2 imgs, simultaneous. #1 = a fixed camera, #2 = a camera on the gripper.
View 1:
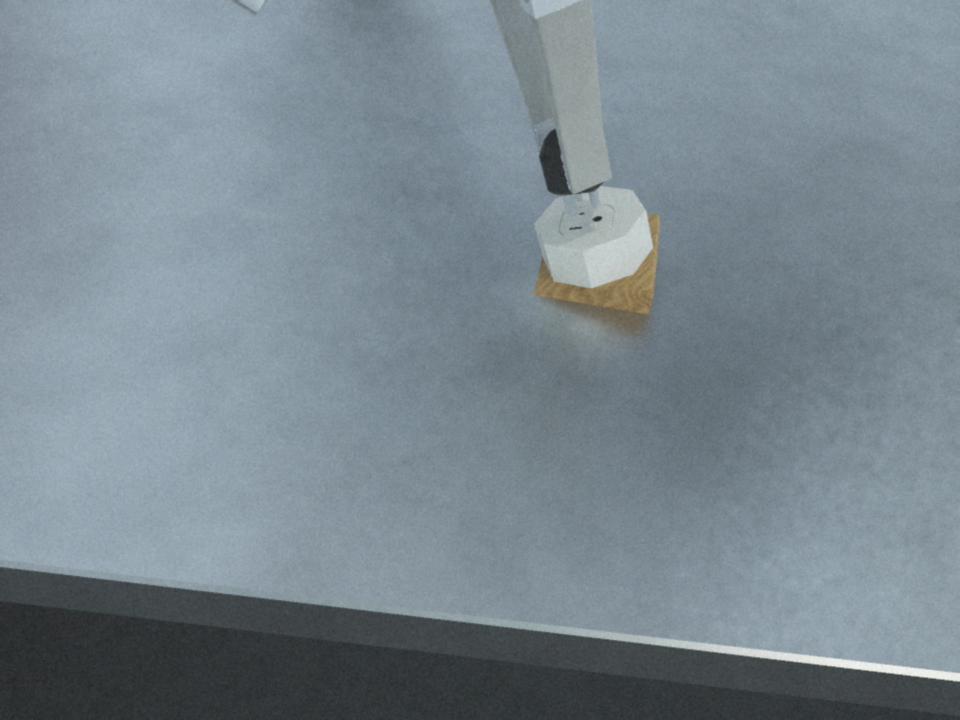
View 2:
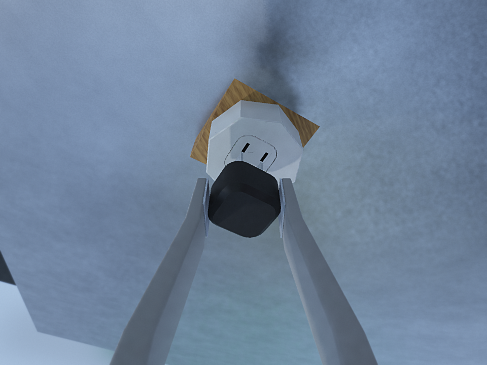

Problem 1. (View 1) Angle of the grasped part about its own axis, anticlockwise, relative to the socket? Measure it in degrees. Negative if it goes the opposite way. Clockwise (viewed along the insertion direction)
-1

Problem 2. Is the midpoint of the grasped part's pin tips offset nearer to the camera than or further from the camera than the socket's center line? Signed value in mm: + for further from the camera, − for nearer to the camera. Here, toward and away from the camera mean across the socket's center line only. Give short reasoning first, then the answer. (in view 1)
View 1: leading end at [585, 207], socket at [586, 220]
View 2: leading end at [244, 167], socket at [250, 158]
Let g be the gap along the axis, d the offset away from view 1's camera, and s the offset to the right in view 1
s ≈ 0.8 mm
In view 1 it looks 6.4 mm out along the axis: 0.83 g + 0.55 d = 6.4
In view 2 it looks -3.7 mm across the axis (right is positive): 0.95 d - 0.31 s = -3.7
Solving: g = 10.1 mm, d = -3.6 mm
So: -3.6

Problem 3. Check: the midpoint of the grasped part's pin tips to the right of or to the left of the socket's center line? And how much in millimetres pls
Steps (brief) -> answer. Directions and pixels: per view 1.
Leading end at [585, 207], socket at [586, 220]
Gap along the axis ≈ 10.1 mm
Pushed straight in, it lands at [588, 223]
Its miss has a component of 1.5 px to the right
Scale that way ≈ 1.94 px/mm
Offset = 1.5 / 1.94 = 0.8 mm
So: right, 0.8 mm
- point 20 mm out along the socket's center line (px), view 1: [578, 188]
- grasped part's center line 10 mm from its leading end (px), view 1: [581, 191]
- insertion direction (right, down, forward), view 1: [0.26, 0.73, 0.63]
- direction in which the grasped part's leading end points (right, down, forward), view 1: [0.26, 0.73, 0.63]
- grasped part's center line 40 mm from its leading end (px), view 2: [244, 214]
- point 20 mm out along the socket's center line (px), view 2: [251, 178]
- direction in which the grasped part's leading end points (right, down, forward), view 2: [0.00, -0.59, 0.81]
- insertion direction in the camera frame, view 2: [0.00, -0.59, 0.81]
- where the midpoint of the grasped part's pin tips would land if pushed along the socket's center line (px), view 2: [244, 158]

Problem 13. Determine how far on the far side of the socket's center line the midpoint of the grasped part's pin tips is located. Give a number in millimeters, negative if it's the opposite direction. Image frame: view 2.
-0.3
